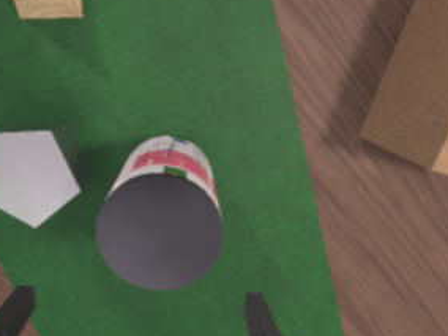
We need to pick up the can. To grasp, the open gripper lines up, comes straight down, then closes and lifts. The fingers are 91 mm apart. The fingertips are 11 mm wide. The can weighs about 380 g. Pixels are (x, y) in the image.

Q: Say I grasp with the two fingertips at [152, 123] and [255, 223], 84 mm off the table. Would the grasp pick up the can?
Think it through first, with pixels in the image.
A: Way in: clear.
The fingers overlap it by 26 mm from their tips.
They meet a corner or a slope.
That's too steep for friction to hold.
Answer: No.
